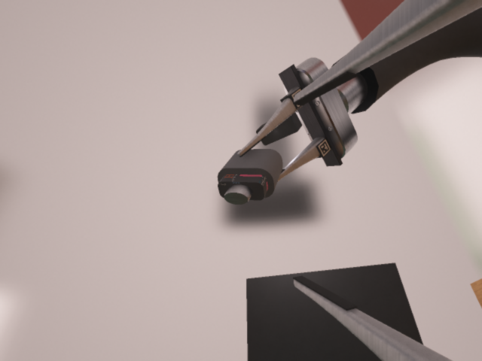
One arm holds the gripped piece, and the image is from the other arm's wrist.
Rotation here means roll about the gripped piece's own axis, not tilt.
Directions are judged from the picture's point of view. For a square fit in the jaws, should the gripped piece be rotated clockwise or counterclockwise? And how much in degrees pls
Counterclockwise, 25°
